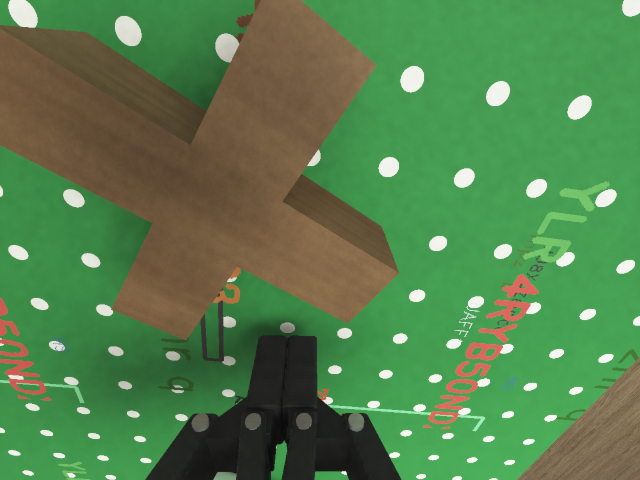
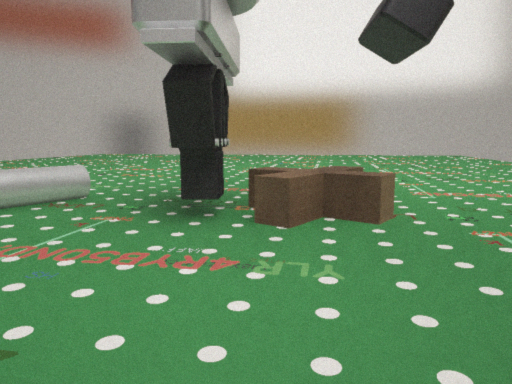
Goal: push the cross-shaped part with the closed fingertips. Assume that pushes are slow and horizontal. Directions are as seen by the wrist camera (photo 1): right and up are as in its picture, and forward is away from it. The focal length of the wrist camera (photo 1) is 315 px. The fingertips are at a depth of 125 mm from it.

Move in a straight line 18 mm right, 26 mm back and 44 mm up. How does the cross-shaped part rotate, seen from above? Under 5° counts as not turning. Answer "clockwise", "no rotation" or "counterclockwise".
counterclockwise
